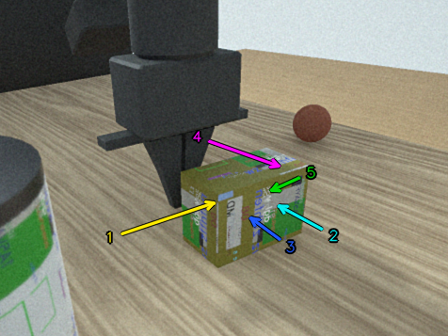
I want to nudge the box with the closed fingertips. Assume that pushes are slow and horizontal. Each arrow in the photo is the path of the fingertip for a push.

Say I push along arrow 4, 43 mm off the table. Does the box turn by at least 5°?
Yes.
